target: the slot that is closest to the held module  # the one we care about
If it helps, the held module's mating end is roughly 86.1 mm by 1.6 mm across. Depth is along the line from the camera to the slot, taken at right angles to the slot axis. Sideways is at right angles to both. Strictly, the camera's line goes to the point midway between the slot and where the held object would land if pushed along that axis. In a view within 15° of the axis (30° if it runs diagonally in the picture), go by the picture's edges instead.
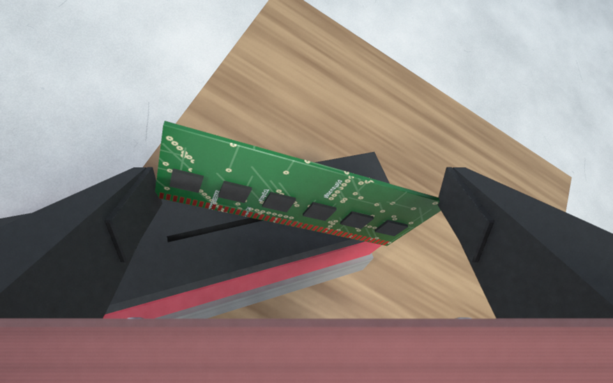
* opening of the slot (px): (285, 212)
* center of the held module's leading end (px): (284, 222)
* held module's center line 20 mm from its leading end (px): (307, 194)
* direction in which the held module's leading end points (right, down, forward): [-0.39, 0.50, 0.77]
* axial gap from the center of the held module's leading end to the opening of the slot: 9.2 mm
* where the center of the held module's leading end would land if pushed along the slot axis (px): (279, 232)
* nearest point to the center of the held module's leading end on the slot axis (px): (289, 202)
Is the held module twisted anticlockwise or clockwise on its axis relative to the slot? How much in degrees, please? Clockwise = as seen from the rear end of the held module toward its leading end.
21.5 degrees clockwise
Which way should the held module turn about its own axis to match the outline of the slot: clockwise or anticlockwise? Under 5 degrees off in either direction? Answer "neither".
anticlockwise
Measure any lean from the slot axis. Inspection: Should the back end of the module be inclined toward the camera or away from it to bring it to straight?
The back end should be inclined 9.0° toward the camera.
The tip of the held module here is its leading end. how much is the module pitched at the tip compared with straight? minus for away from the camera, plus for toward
+9.0°
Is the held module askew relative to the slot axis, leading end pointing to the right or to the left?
left
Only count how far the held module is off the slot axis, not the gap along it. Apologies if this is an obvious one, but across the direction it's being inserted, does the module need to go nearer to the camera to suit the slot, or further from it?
further
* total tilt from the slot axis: 11.8 degrees
